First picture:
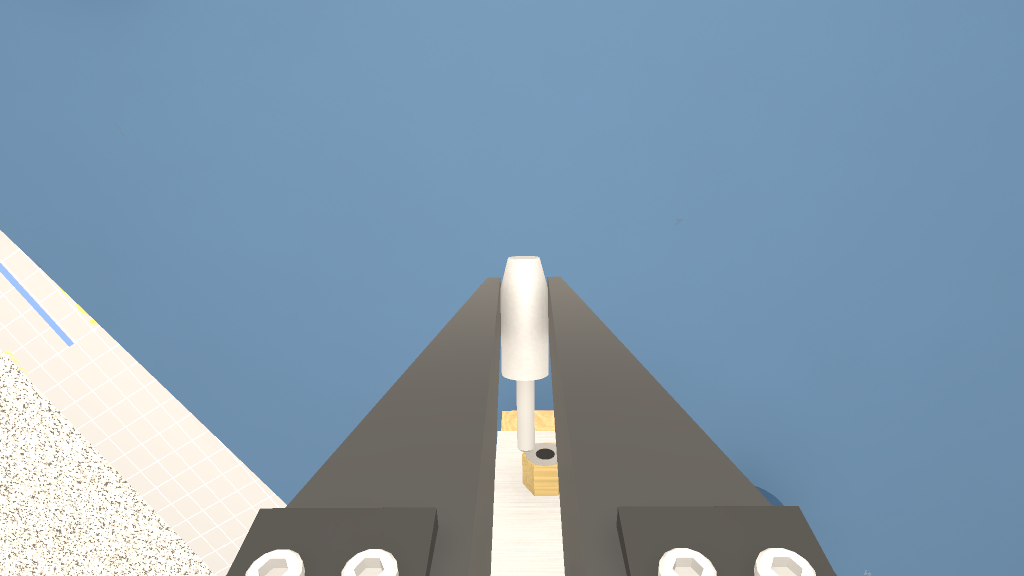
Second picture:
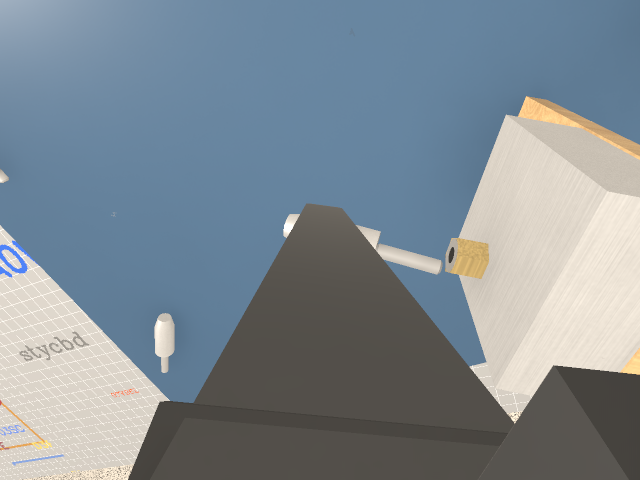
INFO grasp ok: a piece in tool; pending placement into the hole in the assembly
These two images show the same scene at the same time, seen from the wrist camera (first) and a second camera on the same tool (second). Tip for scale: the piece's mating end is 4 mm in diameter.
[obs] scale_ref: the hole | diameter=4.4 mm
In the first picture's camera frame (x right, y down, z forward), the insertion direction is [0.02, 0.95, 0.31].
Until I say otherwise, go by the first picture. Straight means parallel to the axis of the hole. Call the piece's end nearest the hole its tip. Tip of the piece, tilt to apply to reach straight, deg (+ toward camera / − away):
-9°
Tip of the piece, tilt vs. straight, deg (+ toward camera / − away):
9°
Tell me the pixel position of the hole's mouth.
(545, 454)
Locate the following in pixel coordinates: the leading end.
(526, 449)
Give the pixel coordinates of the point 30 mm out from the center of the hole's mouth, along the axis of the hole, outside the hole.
(545, 332)
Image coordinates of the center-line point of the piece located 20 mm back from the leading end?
(525, 364)
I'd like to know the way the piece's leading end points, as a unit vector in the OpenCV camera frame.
[0.02, 0.99, 0.16]
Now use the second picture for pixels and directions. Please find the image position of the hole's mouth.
(451, 255)
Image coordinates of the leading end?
(441, 268)
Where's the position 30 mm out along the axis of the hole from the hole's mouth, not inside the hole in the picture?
(339, 233)
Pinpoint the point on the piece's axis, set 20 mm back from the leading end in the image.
(368, 247)
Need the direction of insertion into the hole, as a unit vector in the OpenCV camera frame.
[0.98, 0.19, -0.03]
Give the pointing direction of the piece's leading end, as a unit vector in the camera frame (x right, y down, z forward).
[0.95, 0.27, -0.17]
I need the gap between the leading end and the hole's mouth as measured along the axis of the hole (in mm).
1.4
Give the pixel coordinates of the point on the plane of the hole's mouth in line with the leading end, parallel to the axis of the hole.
(446, 269)
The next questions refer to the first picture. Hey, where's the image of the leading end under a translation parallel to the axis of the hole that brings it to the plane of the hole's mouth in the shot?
(526, 454)
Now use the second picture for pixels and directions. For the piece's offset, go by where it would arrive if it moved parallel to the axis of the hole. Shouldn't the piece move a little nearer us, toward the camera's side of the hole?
Yes
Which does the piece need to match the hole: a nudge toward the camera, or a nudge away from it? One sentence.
It needs a nudge toward the camera.
